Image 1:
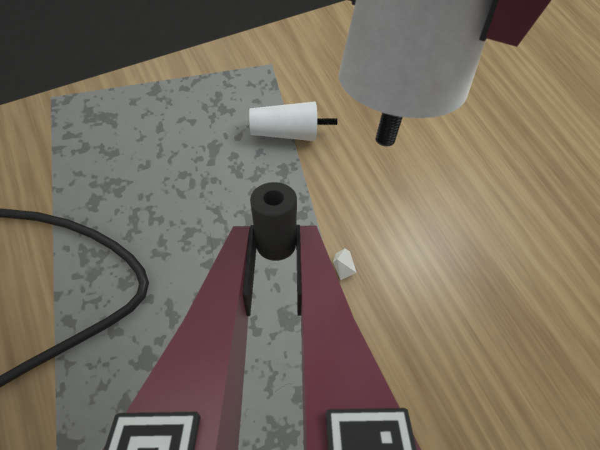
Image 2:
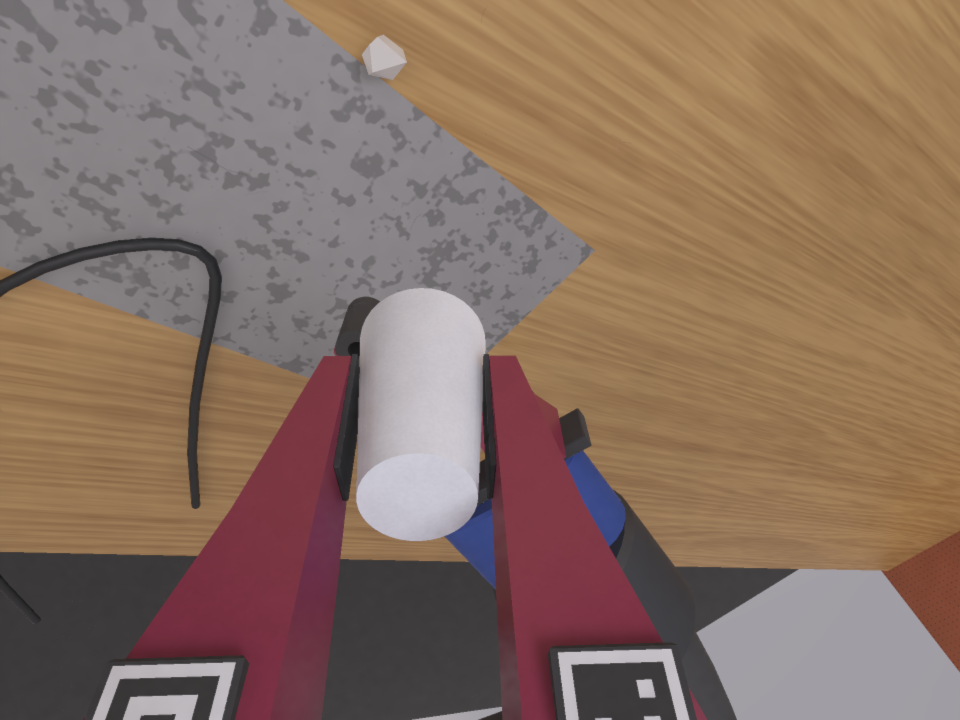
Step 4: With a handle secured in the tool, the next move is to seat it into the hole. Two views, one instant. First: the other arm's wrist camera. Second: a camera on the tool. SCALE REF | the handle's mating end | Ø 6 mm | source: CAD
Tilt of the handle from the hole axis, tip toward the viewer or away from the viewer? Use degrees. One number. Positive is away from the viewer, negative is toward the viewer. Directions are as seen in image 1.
0.2
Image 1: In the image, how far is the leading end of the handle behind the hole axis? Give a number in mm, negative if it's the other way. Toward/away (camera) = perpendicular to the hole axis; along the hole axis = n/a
10
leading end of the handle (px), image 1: (384, 140)
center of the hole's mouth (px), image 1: (273, 197)
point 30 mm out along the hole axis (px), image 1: (268, 118)
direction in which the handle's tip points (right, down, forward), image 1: [-0.04, 0.62, 0.78]
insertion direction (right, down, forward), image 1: [-0.02, 0.62, 0.78]
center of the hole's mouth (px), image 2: (357, 350)
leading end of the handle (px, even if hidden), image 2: (424, 312)
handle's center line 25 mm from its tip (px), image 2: (422, 357)
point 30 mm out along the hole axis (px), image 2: (343, 403)
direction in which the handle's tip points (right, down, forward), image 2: [-0.07, -0.52, 0.85]
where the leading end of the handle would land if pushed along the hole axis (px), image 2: (426, 284)
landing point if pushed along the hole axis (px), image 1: (373, 186)
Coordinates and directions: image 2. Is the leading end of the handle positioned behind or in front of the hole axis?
in front
